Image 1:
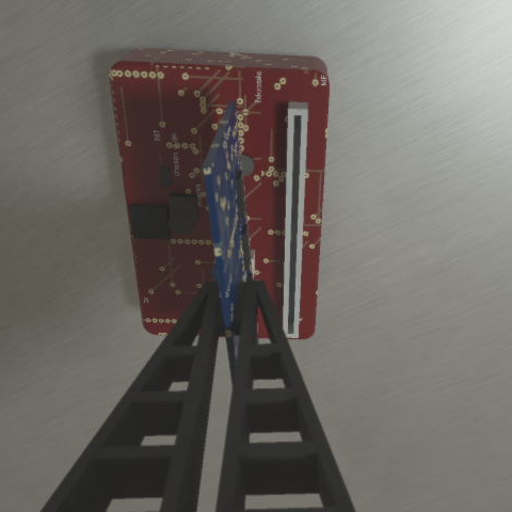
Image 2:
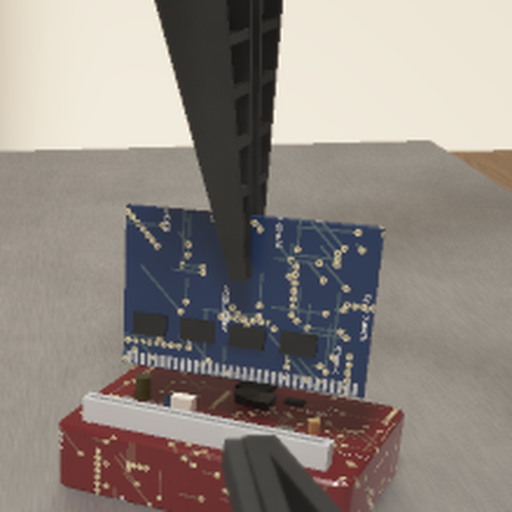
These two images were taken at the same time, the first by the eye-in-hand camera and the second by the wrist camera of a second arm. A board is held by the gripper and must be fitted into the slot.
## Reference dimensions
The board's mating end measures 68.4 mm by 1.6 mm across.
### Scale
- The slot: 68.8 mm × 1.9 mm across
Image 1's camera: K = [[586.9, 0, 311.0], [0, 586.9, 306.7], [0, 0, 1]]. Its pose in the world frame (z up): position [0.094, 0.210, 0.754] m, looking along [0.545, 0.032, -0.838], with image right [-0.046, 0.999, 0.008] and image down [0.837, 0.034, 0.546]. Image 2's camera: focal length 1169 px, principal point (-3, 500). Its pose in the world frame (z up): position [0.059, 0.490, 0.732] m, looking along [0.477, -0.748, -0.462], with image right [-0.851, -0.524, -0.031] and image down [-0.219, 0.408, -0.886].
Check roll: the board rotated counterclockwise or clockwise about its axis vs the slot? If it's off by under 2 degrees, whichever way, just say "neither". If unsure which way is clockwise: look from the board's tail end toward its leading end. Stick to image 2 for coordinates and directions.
Counterclockwise

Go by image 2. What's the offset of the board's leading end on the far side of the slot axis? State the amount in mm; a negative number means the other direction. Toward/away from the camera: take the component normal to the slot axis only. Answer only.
10.5

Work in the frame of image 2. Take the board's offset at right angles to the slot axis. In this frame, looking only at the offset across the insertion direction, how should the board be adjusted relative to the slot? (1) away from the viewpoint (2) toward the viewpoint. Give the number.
2

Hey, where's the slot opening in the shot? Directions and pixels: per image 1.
(293, 236)

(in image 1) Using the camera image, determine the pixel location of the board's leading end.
(245, 231)

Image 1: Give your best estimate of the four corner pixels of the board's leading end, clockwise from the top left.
(229, 107), (236, 106), (258, 330), (252, 330)

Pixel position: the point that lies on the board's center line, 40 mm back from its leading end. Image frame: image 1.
(230, 312)

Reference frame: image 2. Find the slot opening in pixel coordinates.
(202, 418)

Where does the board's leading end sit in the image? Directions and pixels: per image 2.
(238, 379)

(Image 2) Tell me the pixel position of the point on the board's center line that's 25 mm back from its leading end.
(244, 292)

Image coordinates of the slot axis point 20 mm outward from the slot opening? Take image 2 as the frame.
(206, 349)

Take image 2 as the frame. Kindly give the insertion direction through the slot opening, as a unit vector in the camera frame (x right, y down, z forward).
[0.03, 0.89, 0.46]

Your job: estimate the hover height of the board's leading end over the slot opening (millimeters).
7.7 mm

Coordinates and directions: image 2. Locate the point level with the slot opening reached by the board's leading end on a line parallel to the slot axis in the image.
(237, 404)

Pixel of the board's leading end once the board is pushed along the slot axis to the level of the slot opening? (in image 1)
(248, 219)

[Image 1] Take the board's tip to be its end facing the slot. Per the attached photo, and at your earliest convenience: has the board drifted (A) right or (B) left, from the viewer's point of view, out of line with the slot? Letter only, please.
B

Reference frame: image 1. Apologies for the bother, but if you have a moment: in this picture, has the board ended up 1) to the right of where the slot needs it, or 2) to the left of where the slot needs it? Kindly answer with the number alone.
2
